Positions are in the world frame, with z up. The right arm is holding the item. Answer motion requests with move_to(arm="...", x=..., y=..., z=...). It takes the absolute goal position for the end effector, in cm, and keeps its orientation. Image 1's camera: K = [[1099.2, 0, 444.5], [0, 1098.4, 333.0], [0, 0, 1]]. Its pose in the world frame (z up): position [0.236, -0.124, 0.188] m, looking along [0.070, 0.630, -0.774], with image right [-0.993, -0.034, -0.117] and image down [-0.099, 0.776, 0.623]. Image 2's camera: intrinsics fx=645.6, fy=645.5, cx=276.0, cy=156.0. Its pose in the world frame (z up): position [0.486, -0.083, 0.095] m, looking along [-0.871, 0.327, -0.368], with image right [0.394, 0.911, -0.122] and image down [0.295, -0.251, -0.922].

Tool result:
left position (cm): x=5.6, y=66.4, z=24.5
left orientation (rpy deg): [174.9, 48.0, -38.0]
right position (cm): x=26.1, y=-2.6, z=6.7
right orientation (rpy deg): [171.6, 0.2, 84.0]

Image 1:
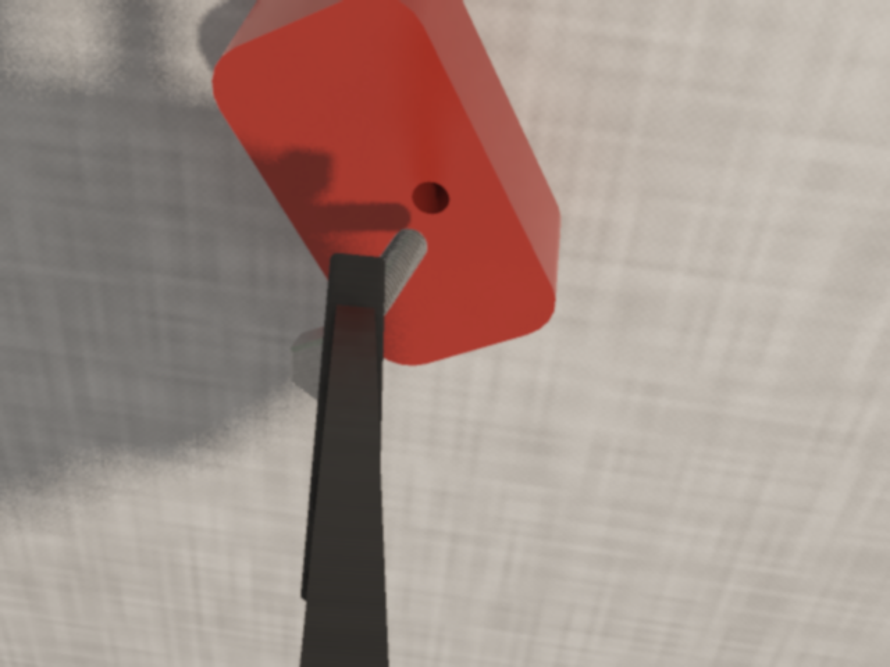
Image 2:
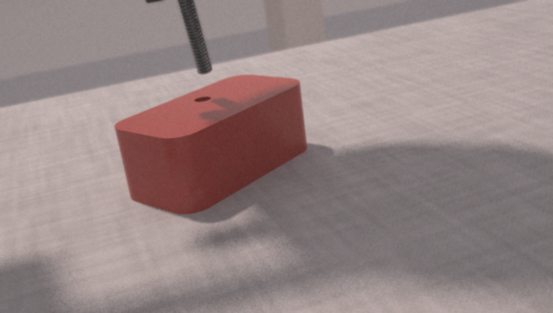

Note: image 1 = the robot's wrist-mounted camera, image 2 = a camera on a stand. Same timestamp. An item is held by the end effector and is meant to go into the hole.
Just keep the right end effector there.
move_to(arm="right", x=26.1, y=-2.6, z=6.7)

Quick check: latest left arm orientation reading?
[174.9, 48.0, -38.0]

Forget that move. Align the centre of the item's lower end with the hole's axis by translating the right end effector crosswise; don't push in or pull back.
move_to(arm="right", x=25.9, y=-2.8, z=6.7)
